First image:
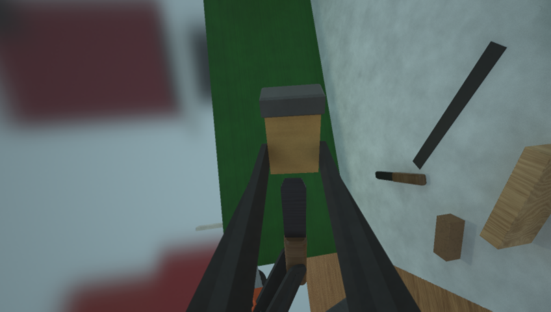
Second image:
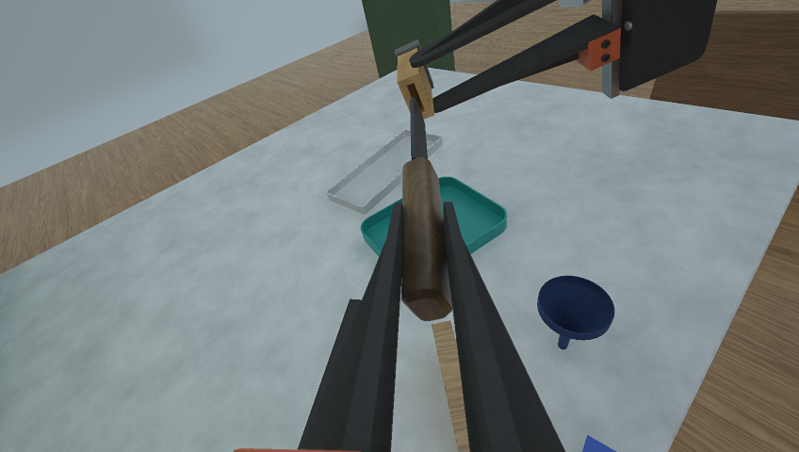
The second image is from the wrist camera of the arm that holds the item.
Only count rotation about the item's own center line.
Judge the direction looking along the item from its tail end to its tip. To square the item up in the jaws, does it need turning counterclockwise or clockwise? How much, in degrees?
21° clockwise

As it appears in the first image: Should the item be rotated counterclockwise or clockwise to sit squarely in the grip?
Counterclockwise
